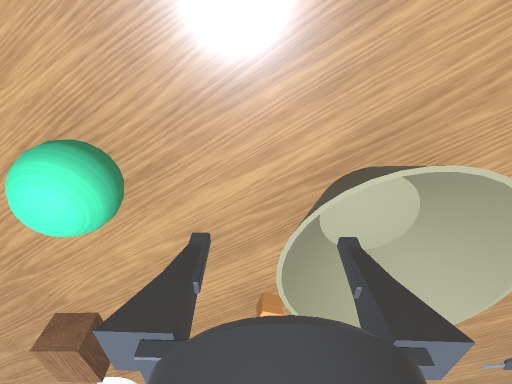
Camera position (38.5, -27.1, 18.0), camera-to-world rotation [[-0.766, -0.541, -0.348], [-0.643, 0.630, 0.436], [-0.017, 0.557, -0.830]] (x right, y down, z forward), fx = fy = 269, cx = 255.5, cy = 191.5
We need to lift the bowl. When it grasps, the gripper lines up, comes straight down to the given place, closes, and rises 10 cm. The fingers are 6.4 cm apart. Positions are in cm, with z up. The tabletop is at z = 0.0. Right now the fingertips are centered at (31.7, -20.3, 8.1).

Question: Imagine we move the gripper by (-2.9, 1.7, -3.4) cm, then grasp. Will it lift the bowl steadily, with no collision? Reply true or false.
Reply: false

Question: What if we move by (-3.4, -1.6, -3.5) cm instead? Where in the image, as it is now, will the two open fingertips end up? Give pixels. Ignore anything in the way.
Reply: (278, 210) and (380, 214)

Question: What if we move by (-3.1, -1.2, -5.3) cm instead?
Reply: (270, 196) and (362, 199)

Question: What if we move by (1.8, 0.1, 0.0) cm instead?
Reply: (178, 220) and (310, 224)

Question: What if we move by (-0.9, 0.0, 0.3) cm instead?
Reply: (225, 249) and (350, 253)
